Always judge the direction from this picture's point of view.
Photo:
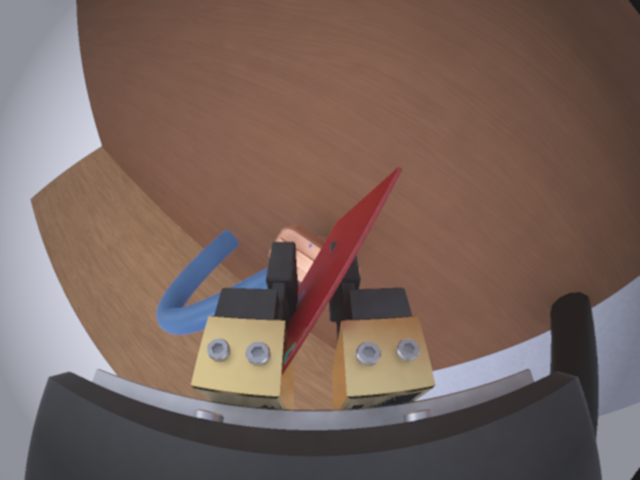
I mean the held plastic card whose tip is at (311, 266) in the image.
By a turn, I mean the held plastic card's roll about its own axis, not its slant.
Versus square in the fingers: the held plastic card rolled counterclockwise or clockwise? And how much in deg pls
31 degrees clockwise

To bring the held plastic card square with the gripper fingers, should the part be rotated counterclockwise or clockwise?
counterclockwise
